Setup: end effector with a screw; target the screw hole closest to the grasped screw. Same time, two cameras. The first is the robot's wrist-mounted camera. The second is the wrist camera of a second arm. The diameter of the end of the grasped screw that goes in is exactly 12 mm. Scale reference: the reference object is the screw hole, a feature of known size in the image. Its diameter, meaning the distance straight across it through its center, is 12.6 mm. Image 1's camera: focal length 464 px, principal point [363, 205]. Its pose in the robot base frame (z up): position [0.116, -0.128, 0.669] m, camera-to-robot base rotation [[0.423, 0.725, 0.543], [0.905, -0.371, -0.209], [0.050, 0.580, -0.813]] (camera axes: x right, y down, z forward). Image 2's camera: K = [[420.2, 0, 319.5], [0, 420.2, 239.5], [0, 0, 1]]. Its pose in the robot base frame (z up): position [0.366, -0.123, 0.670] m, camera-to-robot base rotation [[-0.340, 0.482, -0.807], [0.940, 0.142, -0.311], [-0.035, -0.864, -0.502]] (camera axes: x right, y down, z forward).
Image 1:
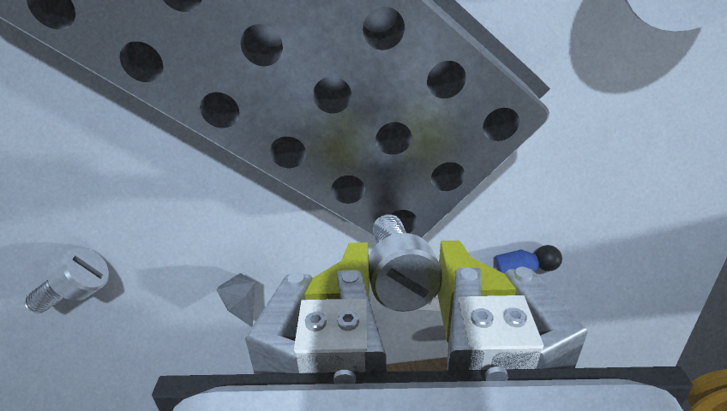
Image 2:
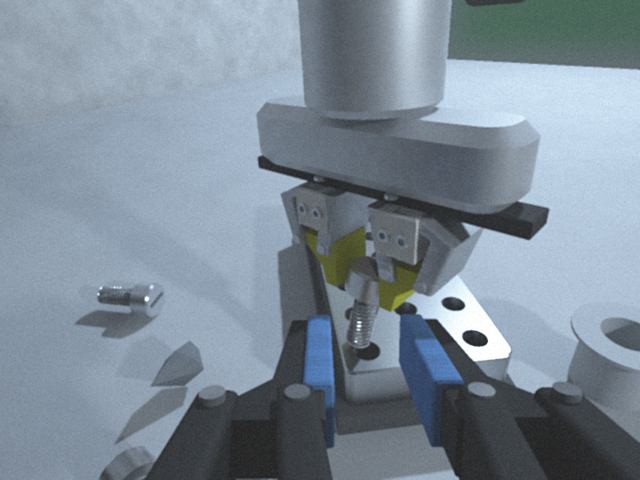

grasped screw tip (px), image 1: [387, 227]
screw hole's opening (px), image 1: [401, 222]
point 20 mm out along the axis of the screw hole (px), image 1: [408, 256]
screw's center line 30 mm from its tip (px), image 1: [402, 267]
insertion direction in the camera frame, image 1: [-0.05, -0.58, 0.81]
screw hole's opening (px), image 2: [367, 350]
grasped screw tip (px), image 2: [357, 340]
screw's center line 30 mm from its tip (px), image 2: [370, 286]
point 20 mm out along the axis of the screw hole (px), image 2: [368, 317]
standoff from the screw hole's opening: 3 mm
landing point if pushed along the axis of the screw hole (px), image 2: [357, 344]
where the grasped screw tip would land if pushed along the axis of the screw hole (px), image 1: [386, 223]
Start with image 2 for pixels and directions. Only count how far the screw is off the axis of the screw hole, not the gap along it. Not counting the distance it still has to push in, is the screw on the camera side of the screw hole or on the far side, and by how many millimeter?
On the far side, 4 mm.
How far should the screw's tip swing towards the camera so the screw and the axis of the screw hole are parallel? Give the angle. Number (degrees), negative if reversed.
-7.2
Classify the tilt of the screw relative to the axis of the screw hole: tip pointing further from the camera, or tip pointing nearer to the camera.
nearer
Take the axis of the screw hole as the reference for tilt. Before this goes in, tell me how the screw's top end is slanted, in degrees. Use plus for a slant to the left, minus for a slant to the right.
-10.7°
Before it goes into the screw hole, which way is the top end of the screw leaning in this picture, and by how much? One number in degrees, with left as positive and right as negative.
-10.7°
